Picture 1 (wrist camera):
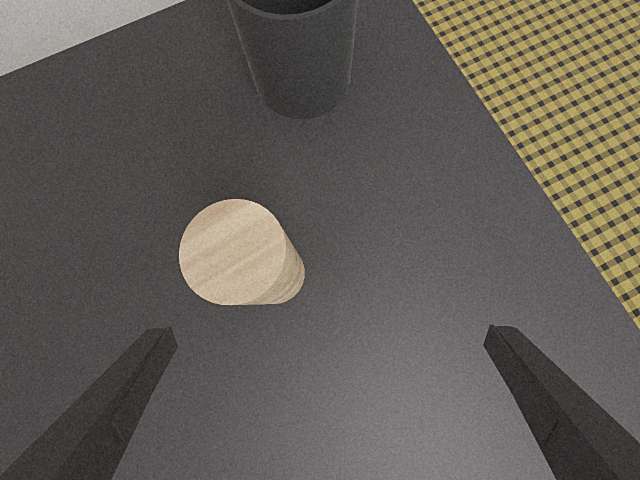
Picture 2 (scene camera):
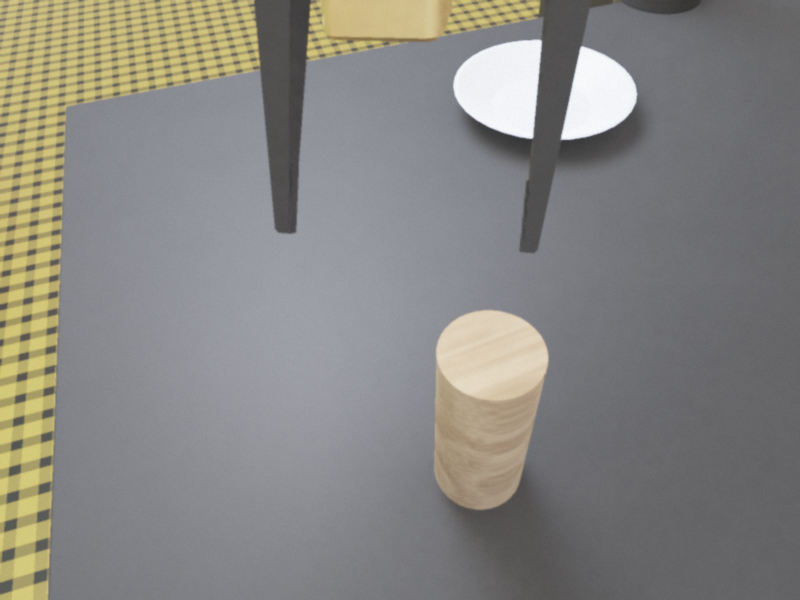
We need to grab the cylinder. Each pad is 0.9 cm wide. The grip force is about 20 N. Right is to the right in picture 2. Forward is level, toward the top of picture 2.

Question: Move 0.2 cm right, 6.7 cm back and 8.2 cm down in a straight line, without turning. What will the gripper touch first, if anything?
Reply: The cylinder
